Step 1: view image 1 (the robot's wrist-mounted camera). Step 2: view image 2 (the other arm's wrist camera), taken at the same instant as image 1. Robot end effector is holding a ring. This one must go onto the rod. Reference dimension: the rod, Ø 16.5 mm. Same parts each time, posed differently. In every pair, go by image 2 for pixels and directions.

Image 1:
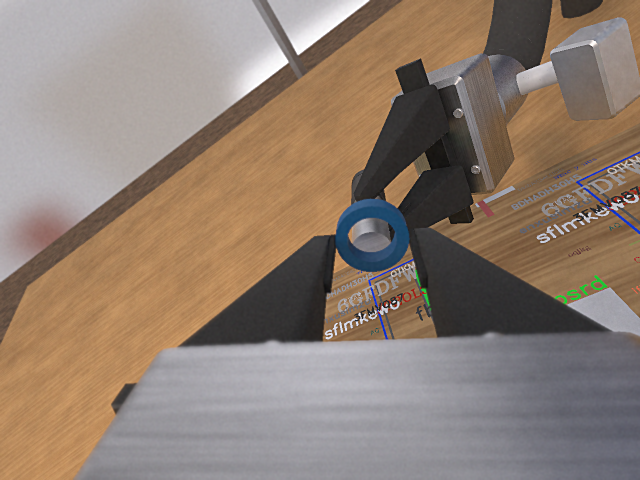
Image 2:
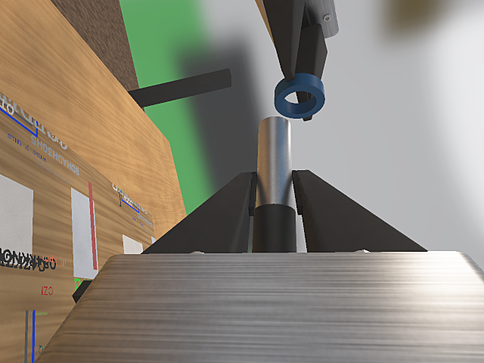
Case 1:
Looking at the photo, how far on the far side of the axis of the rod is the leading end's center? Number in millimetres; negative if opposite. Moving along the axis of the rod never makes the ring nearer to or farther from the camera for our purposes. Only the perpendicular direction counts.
-4
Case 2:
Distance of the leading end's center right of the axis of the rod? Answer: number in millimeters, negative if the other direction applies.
+13
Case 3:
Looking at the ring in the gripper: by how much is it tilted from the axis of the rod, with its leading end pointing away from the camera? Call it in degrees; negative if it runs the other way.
0
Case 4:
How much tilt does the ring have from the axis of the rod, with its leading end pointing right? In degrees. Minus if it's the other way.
0
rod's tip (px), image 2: [274, 126]
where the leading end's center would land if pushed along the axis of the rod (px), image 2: [300, 120]
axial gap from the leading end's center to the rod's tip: 11 mm

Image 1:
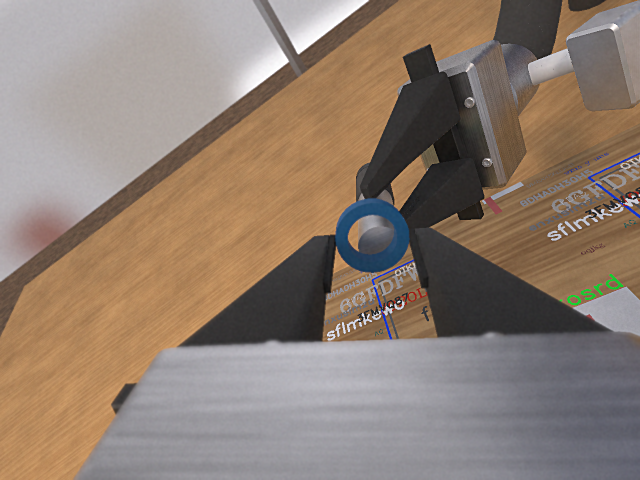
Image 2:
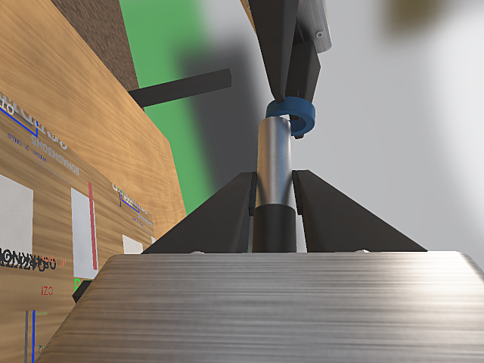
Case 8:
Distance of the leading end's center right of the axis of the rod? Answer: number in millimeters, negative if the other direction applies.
+8
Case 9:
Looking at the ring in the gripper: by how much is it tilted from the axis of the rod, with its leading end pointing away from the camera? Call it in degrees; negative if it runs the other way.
+6
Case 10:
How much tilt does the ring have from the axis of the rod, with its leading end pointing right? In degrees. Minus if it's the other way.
-6
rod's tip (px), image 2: [274, 126]
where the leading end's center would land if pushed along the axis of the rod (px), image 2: [289, 127]
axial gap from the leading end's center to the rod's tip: 2 mm

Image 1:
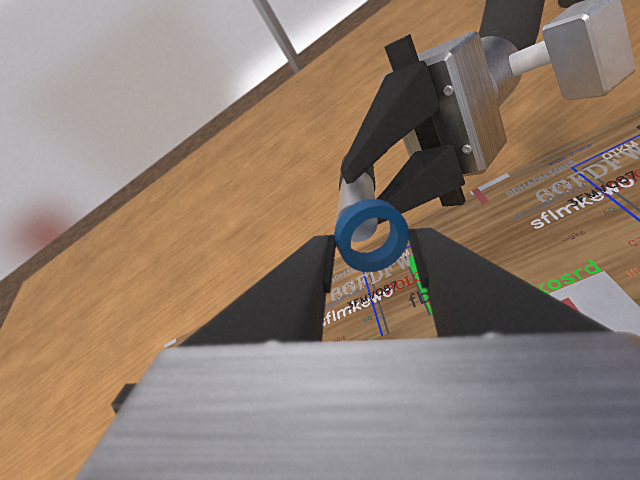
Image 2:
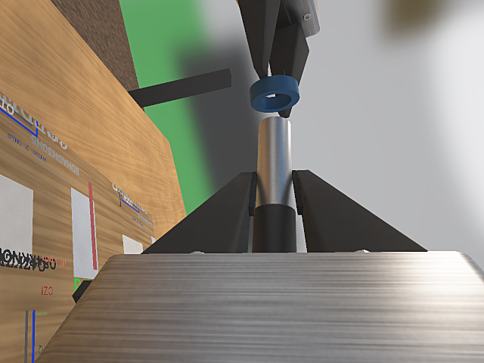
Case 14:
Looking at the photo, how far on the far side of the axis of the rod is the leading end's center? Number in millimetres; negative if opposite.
-5
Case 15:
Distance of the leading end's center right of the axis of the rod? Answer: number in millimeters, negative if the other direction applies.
0
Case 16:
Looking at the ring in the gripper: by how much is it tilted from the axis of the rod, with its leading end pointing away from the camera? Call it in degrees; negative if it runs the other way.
+15
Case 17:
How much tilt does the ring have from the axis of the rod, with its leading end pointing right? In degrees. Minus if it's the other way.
+7
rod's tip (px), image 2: [274, 126]
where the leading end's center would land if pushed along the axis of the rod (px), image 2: [275, 120]
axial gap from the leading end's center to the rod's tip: 12 mm

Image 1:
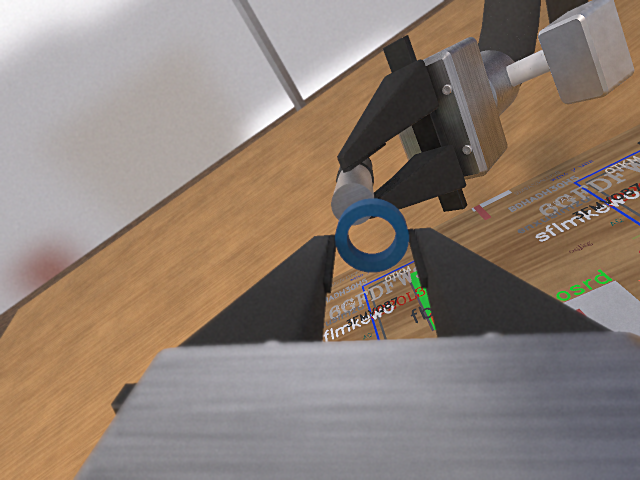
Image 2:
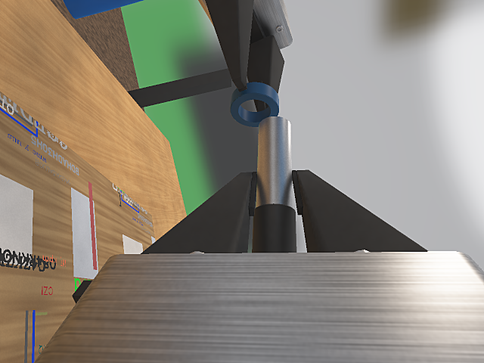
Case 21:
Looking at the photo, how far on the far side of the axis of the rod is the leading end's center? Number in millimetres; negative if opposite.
-3
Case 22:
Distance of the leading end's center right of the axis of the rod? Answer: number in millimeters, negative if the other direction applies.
-11
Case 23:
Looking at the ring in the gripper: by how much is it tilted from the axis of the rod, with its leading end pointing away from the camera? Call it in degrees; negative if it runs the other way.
-3
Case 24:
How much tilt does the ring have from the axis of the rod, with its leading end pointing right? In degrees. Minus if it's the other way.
0
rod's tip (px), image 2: [274, 126]
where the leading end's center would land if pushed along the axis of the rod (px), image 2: [254, 123]
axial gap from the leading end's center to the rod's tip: 8 mm
